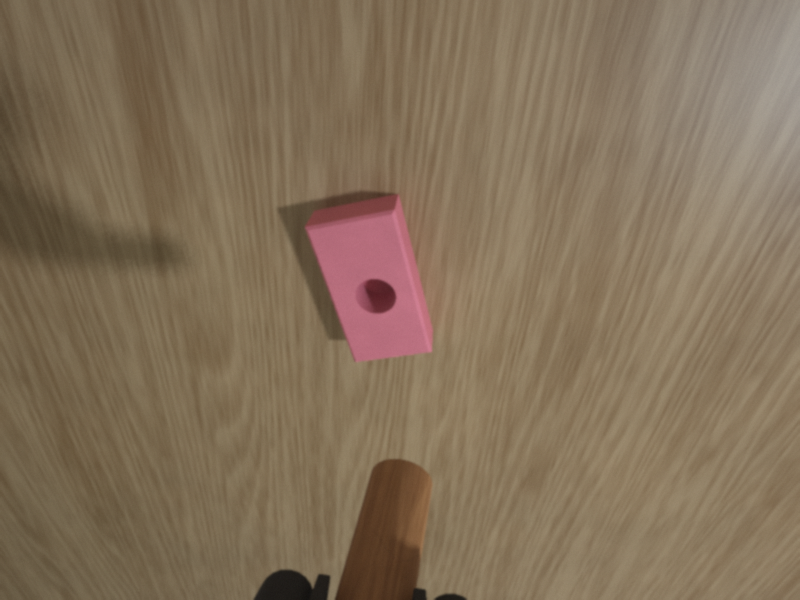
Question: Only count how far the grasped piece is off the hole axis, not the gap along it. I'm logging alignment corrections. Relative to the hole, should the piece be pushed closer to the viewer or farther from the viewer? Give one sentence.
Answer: It should be pushed farther from the viewer.
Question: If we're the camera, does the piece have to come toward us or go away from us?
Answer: away from us
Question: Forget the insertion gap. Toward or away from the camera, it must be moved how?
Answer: Away from the camera
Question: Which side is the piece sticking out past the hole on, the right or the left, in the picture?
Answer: right
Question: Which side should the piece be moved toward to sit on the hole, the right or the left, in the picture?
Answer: left
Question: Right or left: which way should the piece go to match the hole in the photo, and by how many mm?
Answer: Left, 16.0 mm
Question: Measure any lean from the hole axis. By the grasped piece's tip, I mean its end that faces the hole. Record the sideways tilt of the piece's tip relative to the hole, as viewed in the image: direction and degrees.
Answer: Right, 6°
